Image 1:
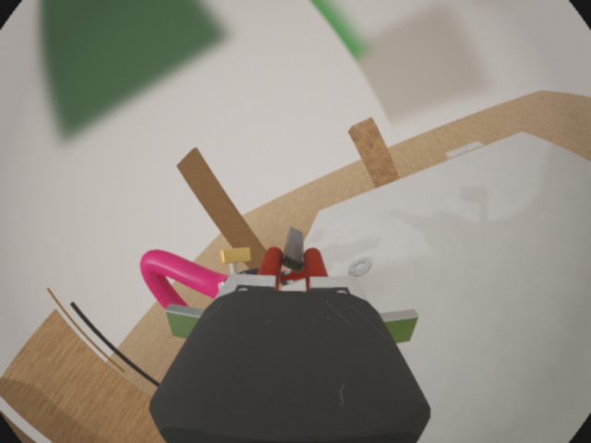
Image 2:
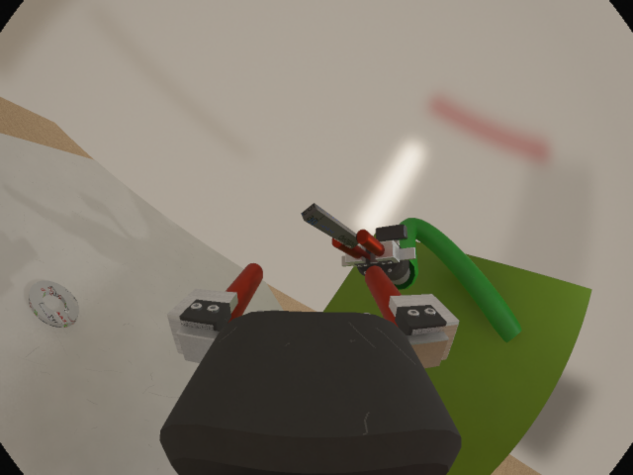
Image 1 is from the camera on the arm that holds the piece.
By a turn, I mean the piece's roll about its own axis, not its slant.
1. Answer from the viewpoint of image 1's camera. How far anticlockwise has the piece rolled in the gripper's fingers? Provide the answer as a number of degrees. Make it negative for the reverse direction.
-28

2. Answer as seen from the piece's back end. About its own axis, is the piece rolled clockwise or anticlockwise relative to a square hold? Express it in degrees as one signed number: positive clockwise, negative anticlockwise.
28

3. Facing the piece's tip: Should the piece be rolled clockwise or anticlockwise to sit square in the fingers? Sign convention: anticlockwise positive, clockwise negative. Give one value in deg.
-28

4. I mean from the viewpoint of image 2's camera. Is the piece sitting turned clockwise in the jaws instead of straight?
No

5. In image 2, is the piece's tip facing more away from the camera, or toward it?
Toward
